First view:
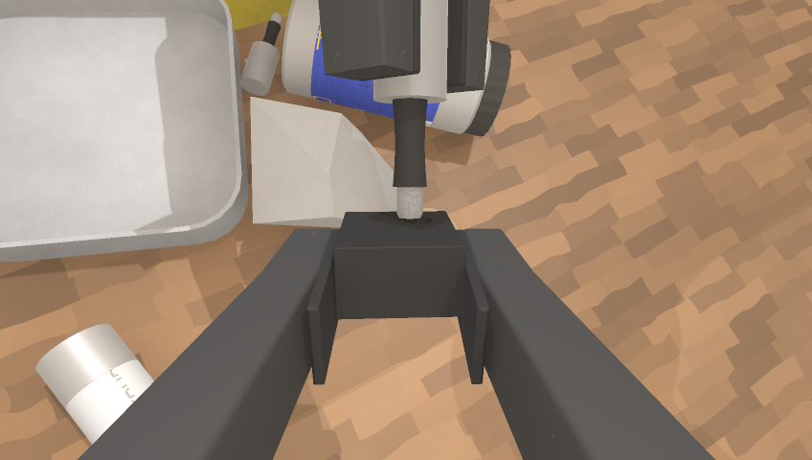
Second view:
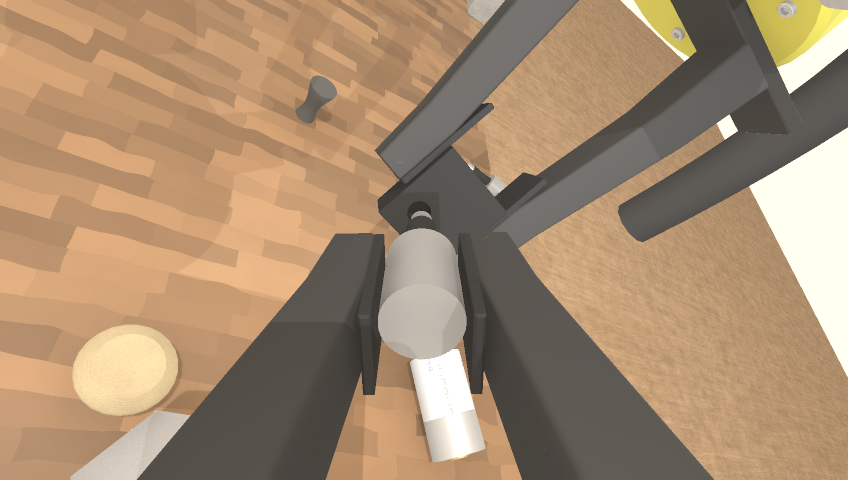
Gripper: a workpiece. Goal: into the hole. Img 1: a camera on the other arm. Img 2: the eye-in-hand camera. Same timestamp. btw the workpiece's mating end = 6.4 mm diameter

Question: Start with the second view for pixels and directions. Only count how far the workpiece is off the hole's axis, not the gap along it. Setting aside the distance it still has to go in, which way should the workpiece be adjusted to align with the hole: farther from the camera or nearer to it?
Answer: Nearer
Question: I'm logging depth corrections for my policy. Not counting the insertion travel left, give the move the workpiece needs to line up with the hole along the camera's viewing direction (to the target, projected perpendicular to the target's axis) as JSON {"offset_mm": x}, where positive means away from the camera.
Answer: {"offset_mm": -2.1}
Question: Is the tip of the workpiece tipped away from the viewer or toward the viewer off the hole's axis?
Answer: Toward
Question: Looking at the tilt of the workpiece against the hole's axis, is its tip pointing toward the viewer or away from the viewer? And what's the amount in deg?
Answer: Toward, 2 degrees
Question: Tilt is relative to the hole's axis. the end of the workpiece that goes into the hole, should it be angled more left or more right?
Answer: left
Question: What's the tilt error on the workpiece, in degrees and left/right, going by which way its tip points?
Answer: 7° right
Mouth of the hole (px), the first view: (417, 220)
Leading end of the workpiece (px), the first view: (409, 217)
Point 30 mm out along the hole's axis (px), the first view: (418, 93)
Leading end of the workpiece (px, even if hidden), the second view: (421, 219)
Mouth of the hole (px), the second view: (419, 212)
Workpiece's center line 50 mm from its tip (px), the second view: (422, 307)
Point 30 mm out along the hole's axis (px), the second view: (431, 246)
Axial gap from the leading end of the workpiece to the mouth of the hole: 0.5 mm
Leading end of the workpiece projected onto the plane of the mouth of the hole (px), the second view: (421, 219)
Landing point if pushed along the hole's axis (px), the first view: (409, 219)
